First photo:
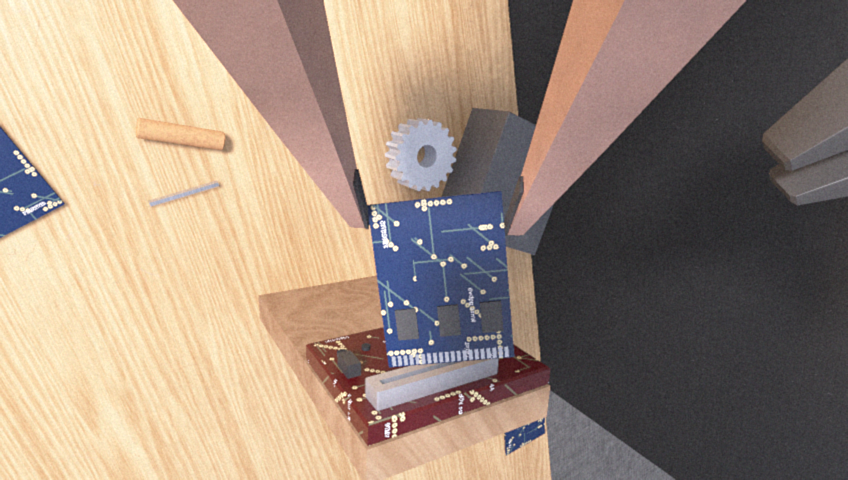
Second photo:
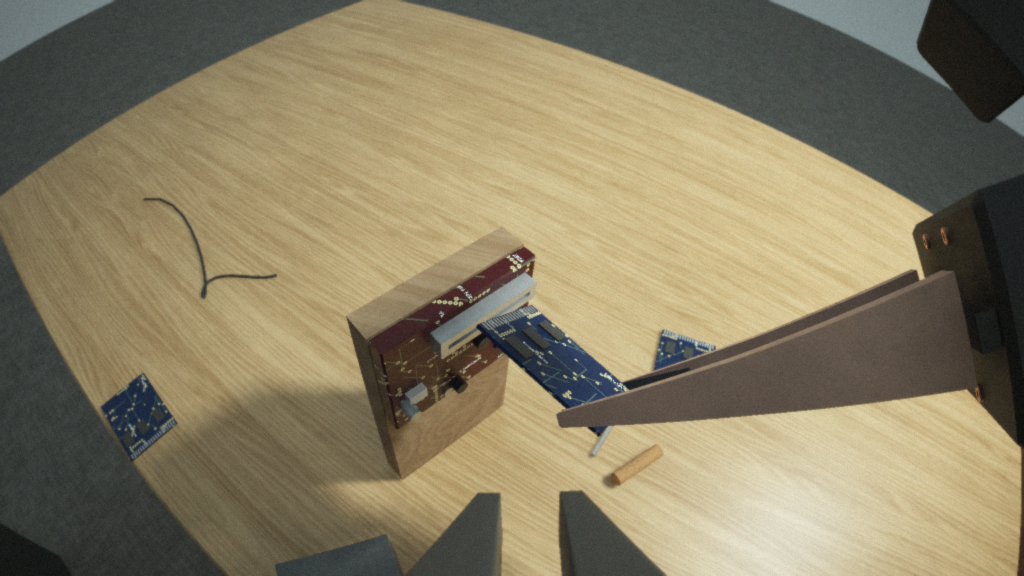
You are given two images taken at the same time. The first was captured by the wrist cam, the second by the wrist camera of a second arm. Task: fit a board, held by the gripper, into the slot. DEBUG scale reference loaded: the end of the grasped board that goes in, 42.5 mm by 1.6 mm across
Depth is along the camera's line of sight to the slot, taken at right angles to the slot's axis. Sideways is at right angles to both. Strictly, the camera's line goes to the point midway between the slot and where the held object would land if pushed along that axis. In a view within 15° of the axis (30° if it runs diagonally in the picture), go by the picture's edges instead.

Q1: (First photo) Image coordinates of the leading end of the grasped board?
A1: [451, 361]

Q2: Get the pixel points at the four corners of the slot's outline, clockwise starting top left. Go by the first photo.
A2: [378, 380], [481, 351], [486, 354], [382, 384]

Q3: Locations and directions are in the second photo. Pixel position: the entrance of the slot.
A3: [491, 319]

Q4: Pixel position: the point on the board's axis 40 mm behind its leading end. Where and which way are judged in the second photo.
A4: [585, 384]

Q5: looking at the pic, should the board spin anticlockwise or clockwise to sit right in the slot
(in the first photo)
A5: anticlockwise

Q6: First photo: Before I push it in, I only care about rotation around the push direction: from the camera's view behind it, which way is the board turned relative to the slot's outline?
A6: Clockwise

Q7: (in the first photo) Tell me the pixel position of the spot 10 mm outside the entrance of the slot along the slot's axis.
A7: [436, 342]

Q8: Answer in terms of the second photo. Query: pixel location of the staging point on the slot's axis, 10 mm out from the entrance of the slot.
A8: [508, 334]

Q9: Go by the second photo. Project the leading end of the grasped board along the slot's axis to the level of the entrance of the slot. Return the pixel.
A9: [492, 303]

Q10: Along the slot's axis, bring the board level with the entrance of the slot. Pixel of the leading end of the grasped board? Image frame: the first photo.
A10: [450, 380]

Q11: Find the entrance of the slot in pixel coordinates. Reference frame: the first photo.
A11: [435, 367]

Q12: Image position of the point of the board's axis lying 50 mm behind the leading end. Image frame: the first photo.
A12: [435, 216]

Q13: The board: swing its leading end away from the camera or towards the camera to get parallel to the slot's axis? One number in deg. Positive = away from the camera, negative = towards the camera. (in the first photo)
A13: 4

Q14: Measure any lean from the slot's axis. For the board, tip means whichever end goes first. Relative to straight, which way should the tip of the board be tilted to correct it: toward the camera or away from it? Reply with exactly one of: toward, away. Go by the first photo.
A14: away

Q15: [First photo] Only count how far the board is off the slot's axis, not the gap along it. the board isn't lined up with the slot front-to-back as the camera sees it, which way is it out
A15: forward, toward the camera

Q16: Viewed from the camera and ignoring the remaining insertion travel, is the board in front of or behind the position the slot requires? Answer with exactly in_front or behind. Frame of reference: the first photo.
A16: in_front

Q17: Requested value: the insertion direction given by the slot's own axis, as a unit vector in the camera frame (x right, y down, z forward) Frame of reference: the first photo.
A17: [-0.04, 0.96, 0.29]

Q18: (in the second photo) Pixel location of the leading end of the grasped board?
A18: [505, 314]

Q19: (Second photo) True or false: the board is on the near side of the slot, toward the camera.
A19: True

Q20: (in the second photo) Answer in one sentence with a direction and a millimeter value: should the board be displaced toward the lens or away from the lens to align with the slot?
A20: It should be displaced 8.5 mm away from the lens.

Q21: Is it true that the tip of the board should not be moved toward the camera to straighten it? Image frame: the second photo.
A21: Yes

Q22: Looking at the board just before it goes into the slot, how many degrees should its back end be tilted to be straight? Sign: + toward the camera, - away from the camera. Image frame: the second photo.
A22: +10°
